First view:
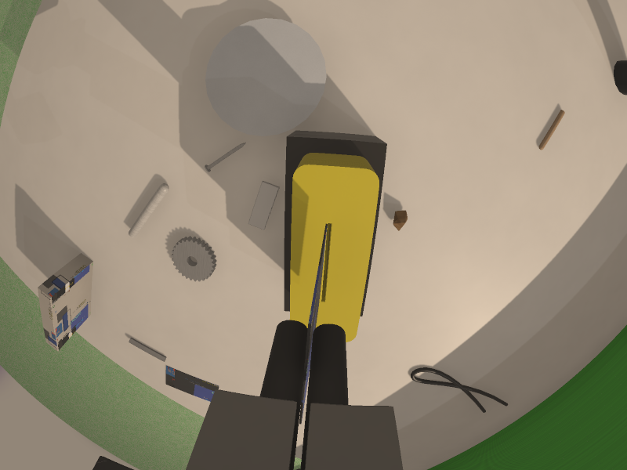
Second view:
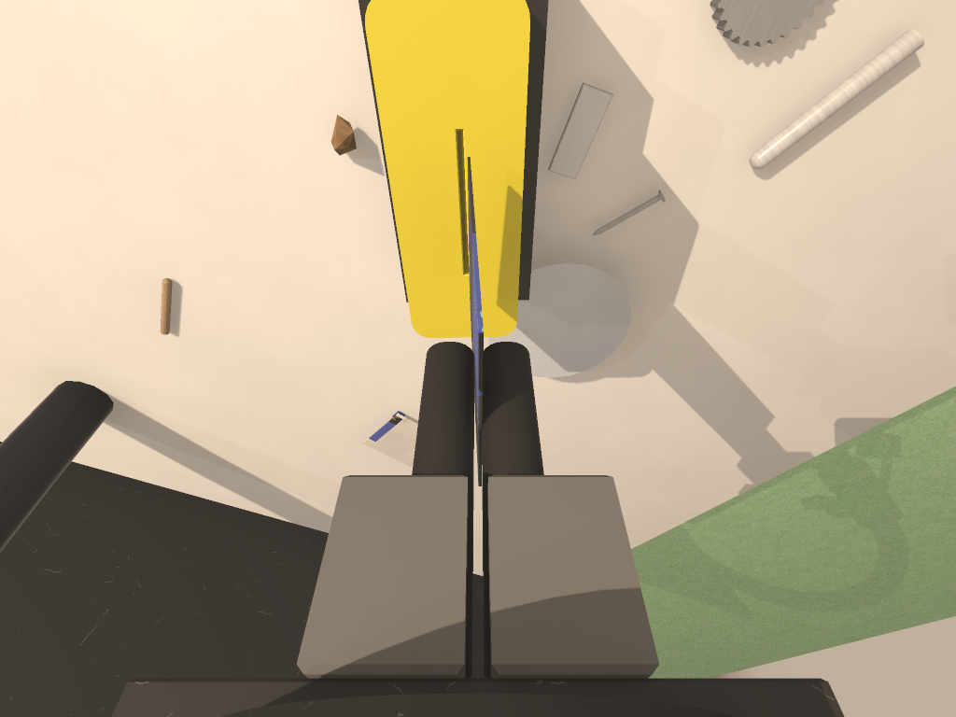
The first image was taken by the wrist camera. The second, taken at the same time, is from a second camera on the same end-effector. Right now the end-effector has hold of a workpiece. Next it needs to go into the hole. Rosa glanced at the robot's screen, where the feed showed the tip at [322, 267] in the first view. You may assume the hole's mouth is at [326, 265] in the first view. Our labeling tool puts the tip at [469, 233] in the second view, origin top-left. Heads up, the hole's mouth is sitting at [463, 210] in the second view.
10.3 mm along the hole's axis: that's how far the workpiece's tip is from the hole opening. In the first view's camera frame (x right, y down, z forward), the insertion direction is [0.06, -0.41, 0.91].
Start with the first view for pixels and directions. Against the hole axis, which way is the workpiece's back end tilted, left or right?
left

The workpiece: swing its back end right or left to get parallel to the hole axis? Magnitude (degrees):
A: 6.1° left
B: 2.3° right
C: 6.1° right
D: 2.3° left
B

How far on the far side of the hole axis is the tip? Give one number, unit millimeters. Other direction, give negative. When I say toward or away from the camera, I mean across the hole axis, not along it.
-4

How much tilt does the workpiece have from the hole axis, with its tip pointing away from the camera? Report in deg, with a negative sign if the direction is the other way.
2.3

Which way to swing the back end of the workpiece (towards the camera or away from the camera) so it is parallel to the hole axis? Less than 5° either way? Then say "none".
none

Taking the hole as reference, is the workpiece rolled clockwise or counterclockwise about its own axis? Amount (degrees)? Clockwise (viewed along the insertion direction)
1.4° clockwise

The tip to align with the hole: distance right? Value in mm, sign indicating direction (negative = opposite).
2

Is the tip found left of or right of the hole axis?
left
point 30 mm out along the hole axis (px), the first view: [324, 293]
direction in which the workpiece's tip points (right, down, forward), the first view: [0.09, -0.37, 0.93]
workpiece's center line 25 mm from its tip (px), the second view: [472, 272]
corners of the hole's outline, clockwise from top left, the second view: [456, 131], [463, 131], [469, 274], [464, 274]
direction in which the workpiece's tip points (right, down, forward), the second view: [-0.04, -0.70, 0.72]
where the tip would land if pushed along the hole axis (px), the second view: [470, 221]
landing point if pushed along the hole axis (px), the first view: [322, 259]

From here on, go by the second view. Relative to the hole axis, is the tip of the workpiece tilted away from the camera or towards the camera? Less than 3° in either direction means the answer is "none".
none

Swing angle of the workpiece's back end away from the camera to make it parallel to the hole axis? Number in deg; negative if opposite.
-2.1
